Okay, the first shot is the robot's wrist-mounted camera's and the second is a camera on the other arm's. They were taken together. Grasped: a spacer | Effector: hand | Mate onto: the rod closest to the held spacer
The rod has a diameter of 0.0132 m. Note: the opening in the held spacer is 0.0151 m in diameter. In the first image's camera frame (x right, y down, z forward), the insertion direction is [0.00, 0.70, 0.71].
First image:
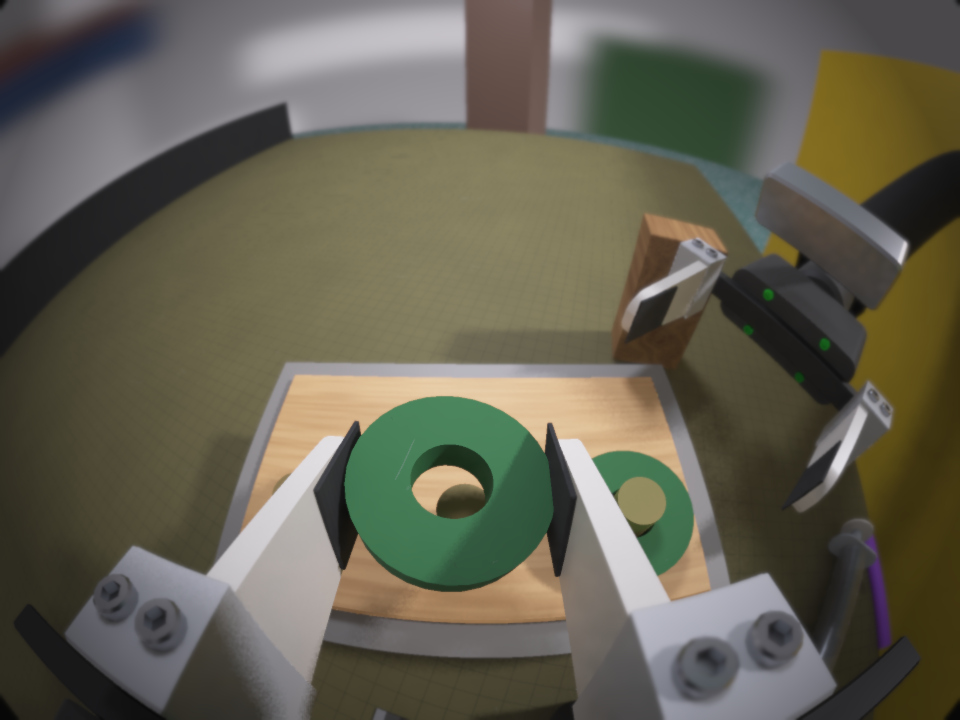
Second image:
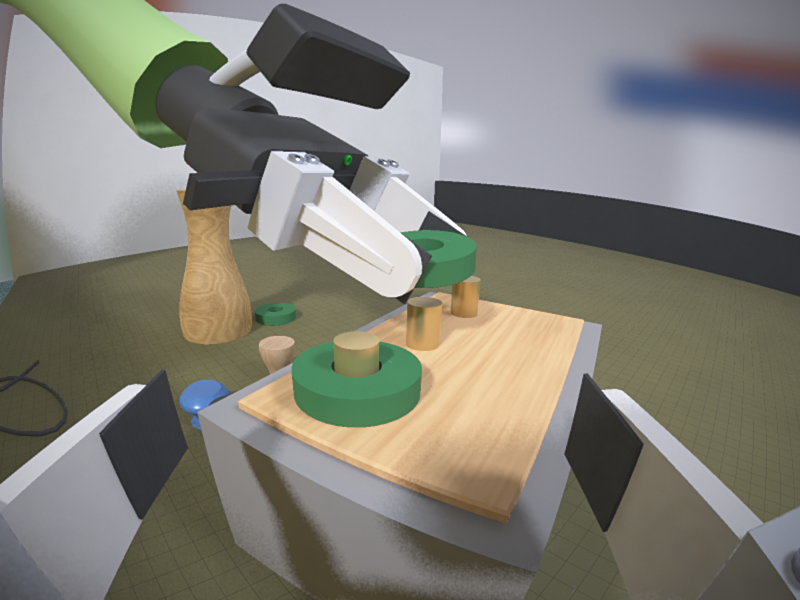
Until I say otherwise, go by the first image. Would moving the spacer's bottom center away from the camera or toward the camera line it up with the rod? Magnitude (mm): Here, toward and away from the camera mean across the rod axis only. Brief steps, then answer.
The first image: bottom at [448, 498], rod at [464, 508]
The second image: bottom at [424, 267], rod at [424, 301]
Let g be the gap along the axis, d the offset away from the first image's camera, and s the offset to the right in the first image
s ≈ -3.1 mm
In the first image it looks 2.5 mm out along the axis: 0.35 g + 0.94 d + 0.05 s = 2.5
In the second image it looks 12.9 mm out along the axis: 0.95 g - 0.08 d - 0.29 s = 12.9
Solving: g = 12.5 mm, d = -1.8 mm
Answer: 1.8 mm away

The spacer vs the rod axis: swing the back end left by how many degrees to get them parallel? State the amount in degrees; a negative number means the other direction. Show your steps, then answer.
Bottom at [448, 498]
10 mm back along its center line: [452, 477]
If it were straight, that would be at [443, 477]
The difference has a component of 8.7 px right
At about 5.6 px/mm, that's 8.7 / 5.6 = 1.6 mm
Its back end leans asin(1.6 / 10) = 9° that way, so its bottom points left
Answer: 9

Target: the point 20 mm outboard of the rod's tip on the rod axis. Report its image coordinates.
[460, 472]

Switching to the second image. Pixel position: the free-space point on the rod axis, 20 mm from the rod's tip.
[427, 249]

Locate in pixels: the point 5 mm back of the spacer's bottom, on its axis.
[423, 255]

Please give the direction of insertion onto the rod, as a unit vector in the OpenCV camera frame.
[-0.03, 0.95, 0.30]

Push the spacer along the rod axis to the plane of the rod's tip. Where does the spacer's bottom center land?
[422, 299]

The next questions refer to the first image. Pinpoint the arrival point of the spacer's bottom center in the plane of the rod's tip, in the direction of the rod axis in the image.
[452, 517]

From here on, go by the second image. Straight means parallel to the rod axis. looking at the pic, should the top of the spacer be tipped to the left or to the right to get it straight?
right

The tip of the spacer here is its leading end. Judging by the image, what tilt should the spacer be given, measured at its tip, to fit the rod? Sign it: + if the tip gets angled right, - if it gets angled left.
-3°
